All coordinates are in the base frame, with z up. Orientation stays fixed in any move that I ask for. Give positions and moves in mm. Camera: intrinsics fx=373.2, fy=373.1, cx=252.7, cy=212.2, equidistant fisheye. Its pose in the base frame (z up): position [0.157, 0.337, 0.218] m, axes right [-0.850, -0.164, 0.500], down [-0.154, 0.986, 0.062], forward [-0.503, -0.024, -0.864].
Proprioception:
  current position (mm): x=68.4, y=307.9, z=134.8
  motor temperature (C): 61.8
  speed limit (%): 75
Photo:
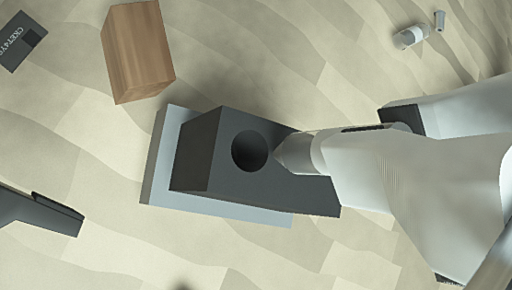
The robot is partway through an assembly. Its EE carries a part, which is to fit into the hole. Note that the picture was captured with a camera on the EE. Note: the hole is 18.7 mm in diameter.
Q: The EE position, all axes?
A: x=68.4, y=307.9, z=134.8
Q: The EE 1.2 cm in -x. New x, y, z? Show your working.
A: Now at x=68.4, y=307.9, z=134.8
Move by x=-12.0, y=0.0, z=0.0
x: 68.4 - 12.0 = 56.4
y: 307.9 + 0.0 = 307.9
z: 134.8 + 0.0 = 134.8
Final answer: x=56.4, y=307.9, z=134.8
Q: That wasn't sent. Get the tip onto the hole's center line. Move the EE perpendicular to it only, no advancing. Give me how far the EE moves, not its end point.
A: x=11.8, y=1.1, z=0.0
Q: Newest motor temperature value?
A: 61.8 C
